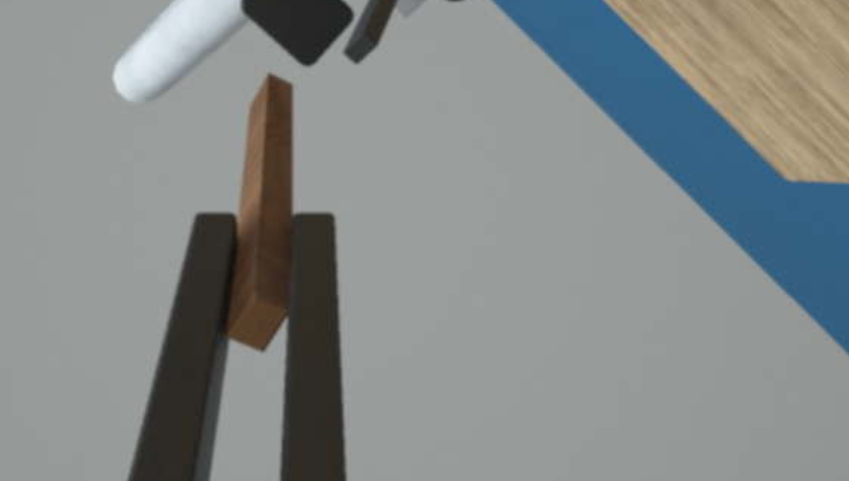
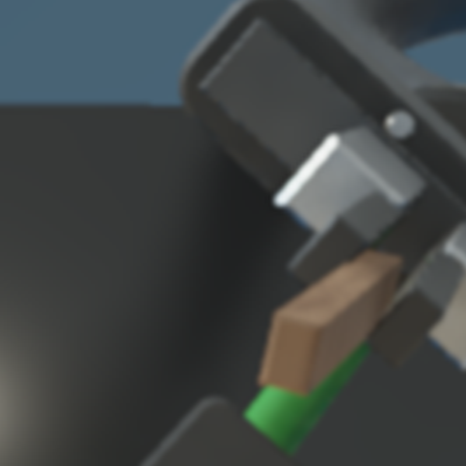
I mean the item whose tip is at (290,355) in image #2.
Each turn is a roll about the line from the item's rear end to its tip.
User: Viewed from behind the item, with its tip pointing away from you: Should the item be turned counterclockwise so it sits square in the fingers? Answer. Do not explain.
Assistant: yes
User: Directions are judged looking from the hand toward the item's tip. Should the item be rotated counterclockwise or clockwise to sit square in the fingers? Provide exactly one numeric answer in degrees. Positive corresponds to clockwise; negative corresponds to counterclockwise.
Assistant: -29
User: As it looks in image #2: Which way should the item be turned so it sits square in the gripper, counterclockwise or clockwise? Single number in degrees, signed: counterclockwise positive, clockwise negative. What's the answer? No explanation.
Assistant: -29
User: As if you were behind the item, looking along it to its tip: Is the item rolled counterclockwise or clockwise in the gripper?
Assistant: clockwise
